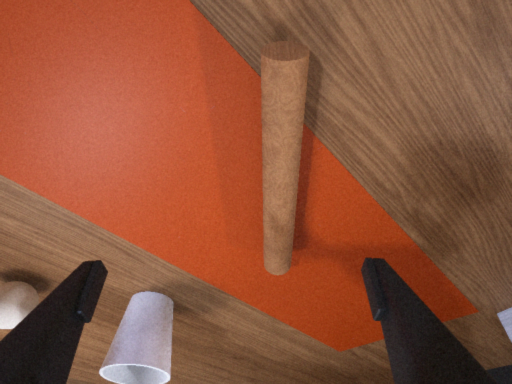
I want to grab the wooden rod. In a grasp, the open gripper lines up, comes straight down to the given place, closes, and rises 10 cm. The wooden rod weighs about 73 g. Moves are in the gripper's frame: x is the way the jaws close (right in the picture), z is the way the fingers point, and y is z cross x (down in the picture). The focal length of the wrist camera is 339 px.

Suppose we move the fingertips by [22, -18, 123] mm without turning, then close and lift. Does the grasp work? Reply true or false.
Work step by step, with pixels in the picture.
Open fingertips: [200, 62] and [360, 59]
Their height above the table: 12 mm
Way in: clear.
The fingers overlap it by 15 mm from their tips.
Width at the pads: 26 mm
Once gripped, the pads press on it head-on.
Weight: about 73 g
Center of mass: [280, 187], 99 mm horizontally from the middle of where it's gripped
The pads can hold that.
Answer: true

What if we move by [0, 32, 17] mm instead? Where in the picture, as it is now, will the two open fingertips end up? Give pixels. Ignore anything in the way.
[140, 271] and [340, 270]

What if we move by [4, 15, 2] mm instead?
[130, 281] and [363, 279]

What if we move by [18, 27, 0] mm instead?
[171, 301] and [394, 300]

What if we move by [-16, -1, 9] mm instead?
[70, 242] and [315, 239]
